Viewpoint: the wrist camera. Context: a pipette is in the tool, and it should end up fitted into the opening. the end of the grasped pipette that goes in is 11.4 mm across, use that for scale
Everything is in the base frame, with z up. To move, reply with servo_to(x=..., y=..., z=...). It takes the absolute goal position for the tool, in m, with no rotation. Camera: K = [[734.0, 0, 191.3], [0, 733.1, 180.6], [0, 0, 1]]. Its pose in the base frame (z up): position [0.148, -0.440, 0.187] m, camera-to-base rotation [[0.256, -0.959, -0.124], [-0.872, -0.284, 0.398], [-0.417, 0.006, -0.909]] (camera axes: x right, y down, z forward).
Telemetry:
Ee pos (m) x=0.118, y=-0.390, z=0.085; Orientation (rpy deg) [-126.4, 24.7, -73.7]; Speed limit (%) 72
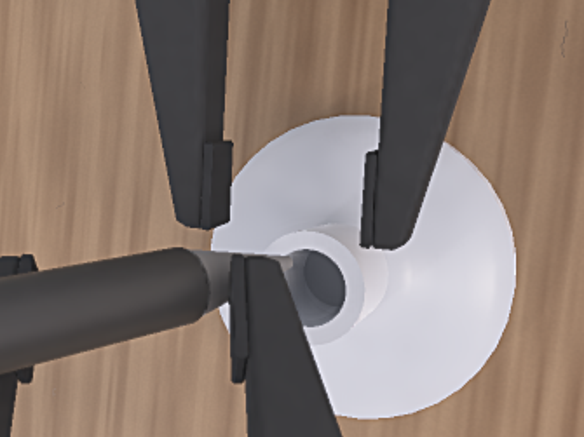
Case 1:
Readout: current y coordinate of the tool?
-0.390 m

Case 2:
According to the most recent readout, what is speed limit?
72%
